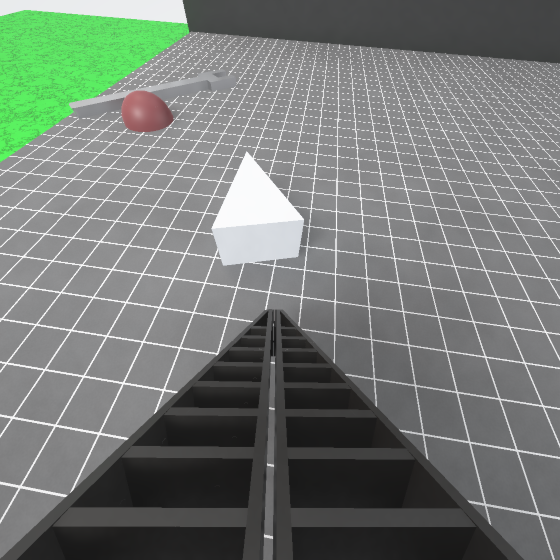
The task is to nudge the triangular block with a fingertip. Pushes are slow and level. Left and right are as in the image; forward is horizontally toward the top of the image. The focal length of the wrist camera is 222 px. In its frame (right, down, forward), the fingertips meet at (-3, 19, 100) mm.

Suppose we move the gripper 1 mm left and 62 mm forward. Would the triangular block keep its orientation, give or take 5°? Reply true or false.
false

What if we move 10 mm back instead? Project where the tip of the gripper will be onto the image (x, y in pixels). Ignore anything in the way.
(273, 345)
